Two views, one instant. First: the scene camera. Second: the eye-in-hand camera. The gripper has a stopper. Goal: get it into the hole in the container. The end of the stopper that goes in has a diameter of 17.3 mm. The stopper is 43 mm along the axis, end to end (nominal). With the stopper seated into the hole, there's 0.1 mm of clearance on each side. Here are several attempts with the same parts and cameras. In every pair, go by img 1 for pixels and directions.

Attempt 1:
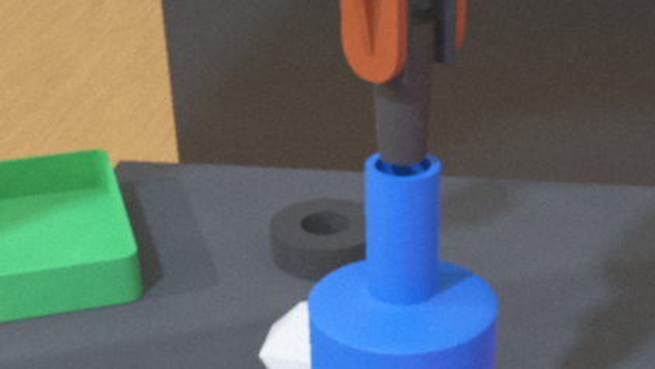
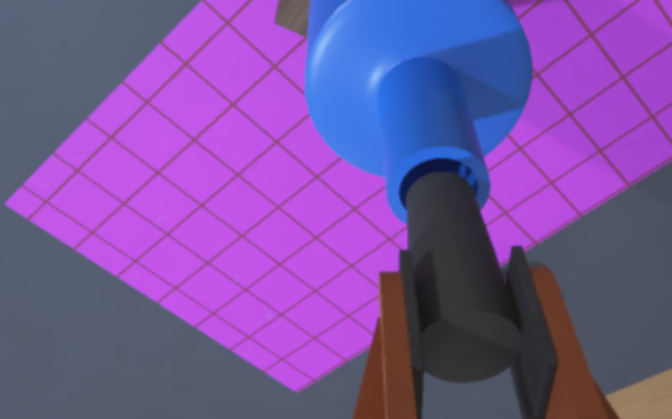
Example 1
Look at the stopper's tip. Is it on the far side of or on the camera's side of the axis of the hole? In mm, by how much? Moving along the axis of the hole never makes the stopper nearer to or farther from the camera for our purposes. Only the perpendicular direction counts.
0.0 mm
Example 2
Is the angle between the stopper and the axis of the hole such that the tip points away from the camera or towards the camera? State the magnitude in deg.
Away, 0.3 degrees
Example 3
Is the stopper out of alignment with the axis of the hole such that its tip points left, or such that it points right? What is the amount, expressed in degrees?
Left, 0.2 degrees
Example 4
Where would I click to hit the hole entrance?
[402, 164]
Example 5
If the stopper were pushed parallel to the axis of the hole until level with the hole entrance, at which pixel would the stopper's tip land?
[402, 164]
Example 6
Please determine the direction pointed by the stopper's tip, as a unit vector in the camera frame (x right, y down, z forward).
[0.00, 0.82, 0.57]

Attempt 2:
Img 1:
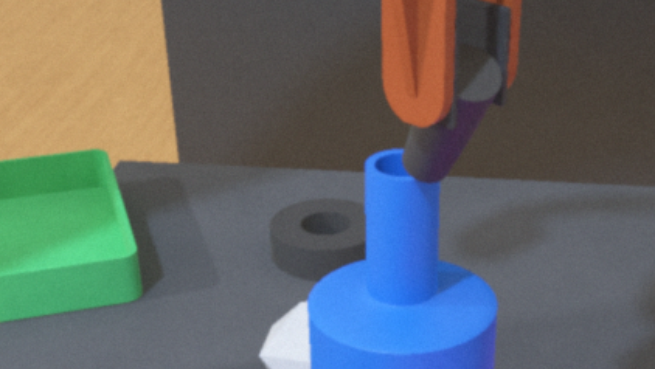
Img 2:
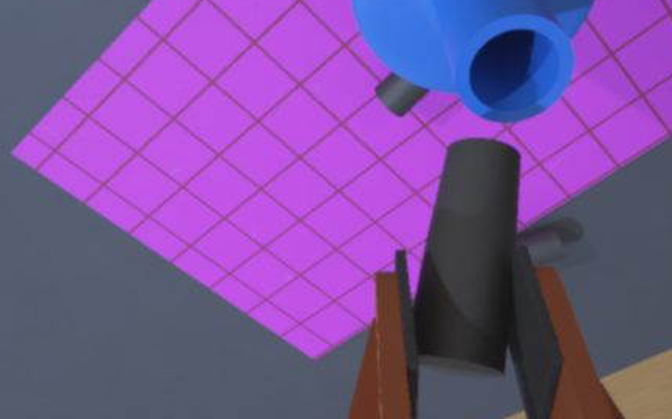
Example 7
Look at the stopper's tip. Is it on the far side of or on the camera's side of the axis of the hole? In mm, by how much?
Camera's side, 13.8 mm
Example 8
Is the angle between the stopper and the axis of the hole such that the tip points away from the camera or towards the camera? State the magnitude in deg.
Away, 31.5 degrees
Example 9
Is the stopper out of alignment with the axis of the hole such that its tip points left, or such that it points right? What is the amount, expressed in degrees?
Left, 14.5 degrees
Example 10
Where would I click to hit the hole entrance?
[402, 164]
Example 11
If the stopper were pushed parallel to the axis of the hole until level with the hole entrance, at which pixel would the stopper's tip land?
[425, 184]
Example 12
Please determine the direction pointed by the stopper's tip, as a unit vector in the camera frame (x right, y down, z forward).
[-0.23, 0.39, 0.89]
